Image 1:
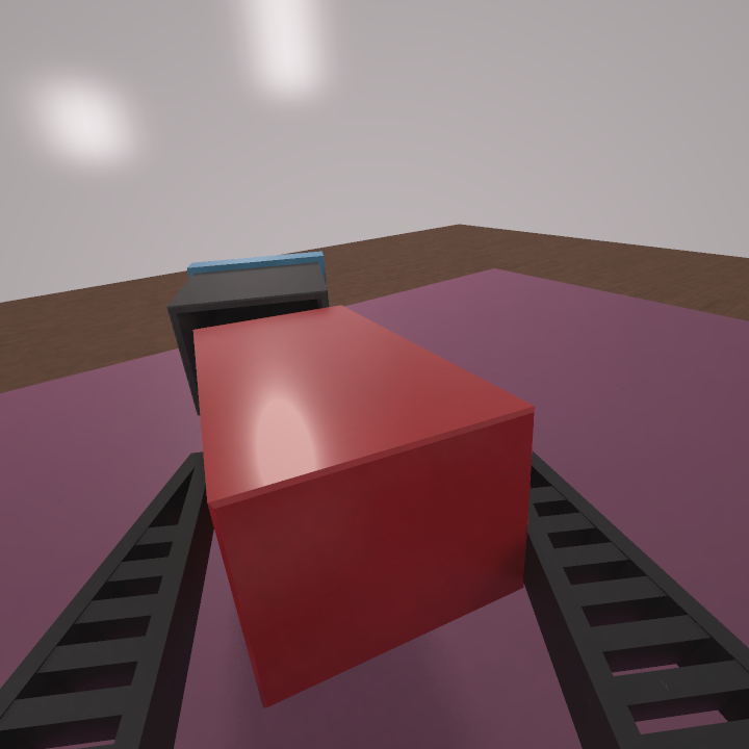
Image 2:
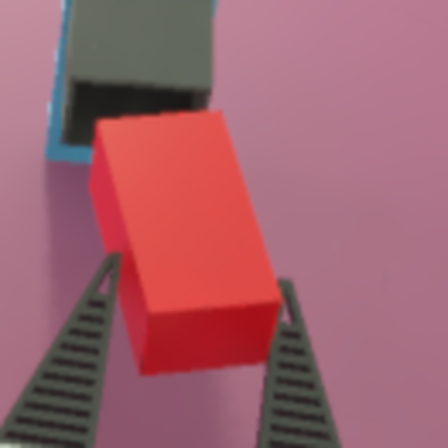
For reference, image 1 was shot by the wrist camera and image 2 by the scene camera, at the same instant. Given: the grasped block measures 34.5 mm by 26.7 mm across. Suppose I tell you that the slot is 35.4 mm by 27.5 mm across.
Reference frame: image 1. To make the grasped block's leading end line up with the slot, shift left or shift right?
Left
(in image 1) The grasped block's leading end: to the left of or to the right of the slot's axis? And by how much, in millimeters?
5.3 mm right
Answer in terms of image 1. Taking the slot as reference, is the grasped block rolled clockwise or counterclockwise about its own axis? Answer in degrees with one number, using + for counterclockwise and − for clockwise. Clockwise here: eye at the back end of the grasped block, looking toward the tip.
0
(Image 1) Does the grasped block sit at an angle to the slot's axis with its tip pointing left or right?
Left
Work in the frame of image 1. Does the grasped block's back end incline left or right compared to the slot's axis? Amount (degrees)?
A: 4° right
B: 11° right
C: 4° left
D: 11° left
B
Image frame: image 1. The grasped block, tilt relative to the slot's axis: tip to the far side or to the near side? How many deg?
9° to the far side
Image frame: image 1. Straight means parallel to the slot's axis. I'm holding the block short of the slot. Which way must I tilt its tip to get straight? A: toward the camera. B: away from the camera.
A
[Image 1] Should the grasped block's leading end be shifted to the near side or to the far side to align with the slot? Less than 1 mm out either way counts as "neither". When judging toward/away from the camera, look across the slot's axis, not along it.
Far side
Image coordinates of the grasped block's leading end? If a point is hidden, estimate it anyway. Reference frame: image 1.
(280,369)
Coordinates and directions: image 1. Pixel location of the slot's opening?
(259,356)
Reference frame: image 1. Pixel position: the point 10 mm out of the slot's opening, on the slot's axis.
(257,372)
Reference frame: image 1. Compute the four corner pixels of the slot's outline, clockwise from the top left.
(176,313), (321,298), (331,392), (202,409)
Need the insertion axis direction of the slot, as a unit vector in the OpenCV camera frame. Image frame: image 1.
[-0.18, -0.44, 0.88]
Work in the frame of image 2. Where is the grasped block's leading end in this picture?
(154,147)
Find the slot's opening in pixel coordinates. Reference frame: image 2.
(135,118)
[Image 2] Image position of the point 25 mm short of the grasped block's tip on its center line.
(173,215)
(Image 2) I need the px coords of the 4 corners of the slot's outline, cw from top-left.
(76,81), (205,92), (192,153), (67,142)
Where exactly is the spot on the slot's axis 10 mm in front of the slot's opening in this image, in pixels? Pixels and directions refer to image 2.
(134,146)
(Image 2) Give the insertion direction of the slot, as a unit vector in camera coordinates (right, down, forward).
[0.06, -0.82, 0.57]
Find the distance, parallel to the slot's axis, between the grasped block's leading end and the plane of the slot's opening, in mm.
9.9 mm
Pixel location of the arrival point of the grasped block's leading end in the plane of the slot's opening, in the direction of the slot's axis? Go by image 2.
(154,119)
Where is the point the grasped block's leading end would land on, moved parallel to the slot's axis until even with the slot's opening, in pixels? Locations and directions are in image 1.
(280,353)
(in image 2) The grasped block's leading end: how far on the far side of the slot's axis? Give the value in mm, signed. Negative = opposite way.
0.5
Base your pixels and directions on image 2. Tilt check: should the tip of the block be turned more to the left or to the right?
right
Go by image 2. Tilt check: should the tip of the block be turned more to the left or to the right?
right
